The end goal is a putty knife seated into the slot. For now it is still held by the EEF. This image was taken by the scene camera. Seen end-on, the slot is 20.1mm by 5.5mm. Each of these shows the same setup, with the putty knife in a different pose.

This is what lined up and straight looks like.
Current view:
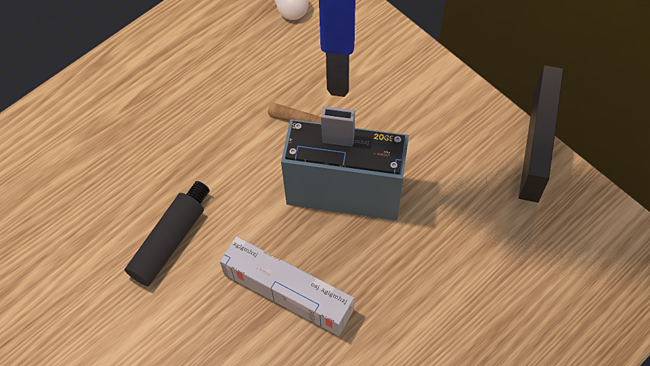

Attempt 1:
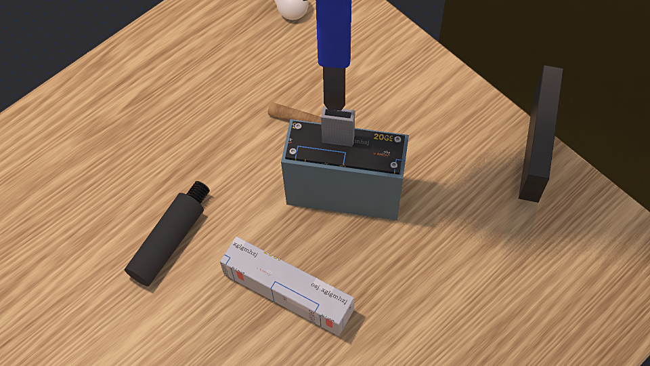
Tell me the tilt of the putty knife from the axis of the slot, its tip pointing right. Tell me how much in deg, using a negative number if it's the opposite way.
0

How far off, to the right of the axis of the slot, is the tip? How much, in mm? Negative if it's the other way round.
-2.6
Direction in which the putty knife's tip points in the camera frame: [0.01, 0.50, 0.87]

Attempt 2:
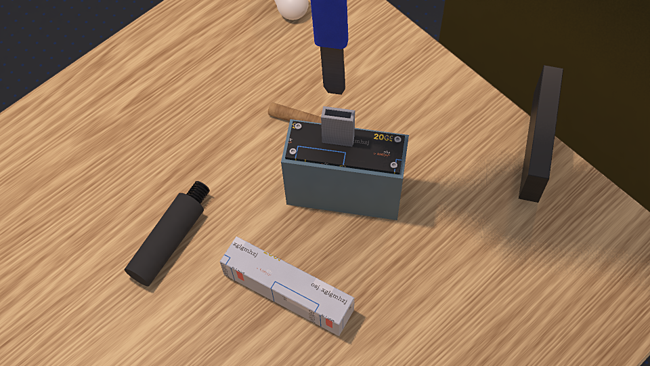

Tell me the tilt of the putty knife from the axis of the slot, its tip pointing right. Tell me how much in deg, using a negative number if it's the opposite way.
2

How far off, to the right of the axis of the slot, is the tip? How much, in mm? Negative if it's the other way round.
-2.2
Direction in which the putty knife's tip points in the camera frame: [0.05, 0.51, 0.86]

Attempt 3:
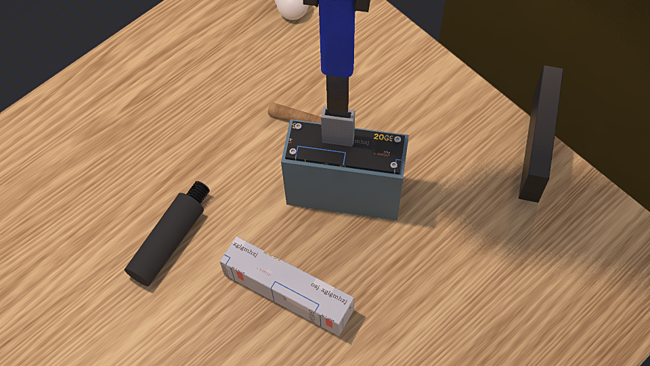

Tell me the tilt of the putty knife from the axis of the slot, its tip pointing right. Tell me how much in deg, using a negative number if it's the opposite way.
0

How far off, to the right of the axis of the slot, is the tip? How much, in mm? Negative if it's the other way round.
-0.2
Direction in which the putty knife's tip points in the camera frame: [0.02, 0.47, 0.88]

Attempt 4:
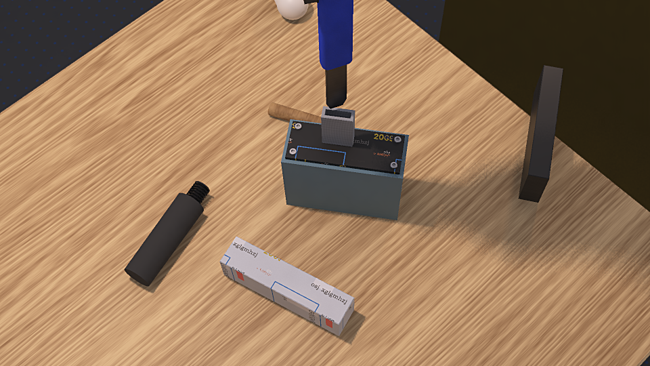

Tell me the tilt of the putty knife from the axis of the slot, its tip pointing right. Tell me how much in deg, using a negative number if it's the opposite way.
0

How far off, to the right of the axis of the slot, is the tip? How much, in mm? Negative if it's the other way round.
-1.2
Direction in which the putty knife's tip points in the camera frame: [0.02, 0.47, 0.88]

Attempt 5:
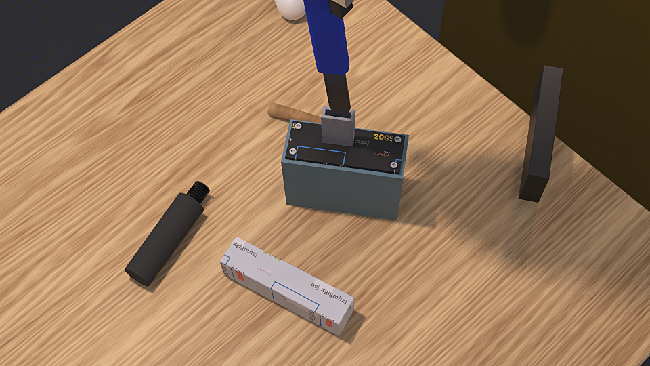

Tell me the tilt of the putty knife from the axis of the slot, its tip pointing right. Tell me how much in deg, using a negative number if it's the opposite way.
5

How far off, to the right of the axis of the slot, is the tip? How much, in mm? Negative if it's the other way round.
2.3
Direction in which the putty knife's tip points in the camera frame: [0.11, 0.47, 0.88]
